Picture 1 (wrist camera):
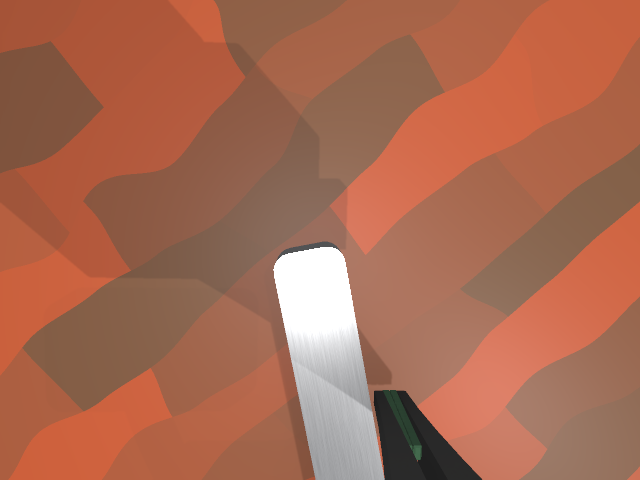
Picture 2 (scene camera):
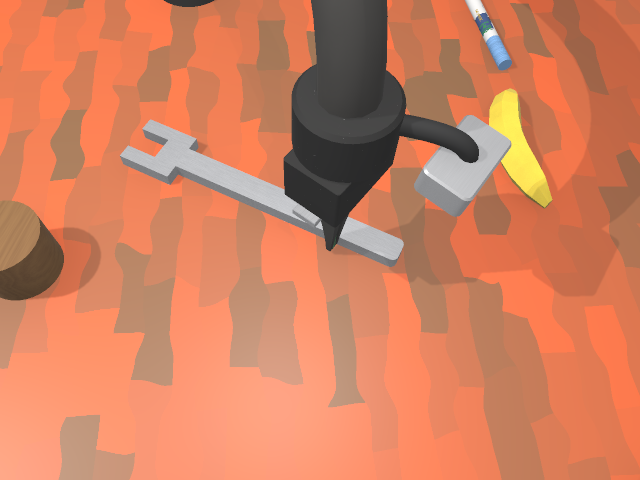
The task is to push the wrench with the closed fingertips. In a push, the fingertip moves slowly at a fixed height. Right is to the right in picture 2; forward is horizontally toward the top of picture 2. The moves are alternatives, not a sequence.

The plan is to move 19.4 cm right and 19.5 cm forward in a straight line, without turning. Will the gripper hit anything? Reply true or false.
true

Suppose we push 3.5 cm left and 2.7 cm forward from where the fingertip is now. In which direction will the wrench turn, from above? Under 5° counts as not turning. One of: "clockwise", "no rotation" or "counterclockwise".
no rotation

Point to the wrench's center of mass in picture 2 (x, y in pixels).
(249, 190)

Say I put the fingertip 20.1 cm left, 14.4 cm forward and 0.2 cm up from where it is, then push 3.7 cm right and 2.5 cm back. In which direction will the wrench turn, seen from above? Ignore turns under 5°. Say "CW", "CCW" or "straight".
straight

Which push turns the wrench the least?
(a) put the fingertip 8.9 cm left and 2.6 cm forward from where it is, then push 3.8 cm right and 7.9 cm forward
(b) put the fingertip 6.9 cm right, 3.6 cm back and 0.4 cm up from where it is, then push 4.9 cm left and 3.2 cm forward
(b)

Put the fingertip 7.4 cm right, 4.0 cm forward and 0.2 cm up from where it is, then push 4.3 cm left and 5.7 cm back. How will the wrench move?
It slides, and turns clockwise by about 10° (seen from above).

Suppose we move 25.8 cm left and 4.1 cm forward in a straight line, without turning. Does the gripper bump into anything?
No

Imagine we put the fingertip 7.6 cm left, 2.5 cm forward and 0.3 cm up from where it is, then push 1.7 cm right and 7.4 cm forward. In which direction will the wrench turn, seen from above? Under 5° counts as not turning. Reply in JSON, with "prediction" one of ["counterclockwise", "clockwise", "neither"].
{"prediction": "counterclockwise"}

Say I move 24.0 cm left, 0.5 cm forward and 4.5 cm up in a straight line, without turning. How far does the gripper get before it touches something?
All the way

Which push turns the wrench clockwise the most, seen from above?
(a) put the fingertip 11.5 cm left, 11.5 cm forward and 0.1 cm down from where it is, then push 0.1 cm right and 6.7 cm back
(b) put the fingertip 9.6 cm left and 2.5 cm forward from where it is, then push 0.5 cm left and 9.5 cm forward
(b)

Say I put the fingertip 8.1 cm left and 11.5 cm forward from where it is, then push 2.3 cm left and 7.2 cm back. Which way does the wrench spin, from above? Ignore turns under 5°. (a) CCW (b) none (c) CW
a

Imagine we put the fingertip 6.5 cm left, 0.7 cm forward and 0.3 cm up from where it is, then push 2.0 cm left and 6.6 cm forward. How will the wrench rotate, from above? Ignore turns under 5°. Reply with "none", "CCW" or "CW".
none

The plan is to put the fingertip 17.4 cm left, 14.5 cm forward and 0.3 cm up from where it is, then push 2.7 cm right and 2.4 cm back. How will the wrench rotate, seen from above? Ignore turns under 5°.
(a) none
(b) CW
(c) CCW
a
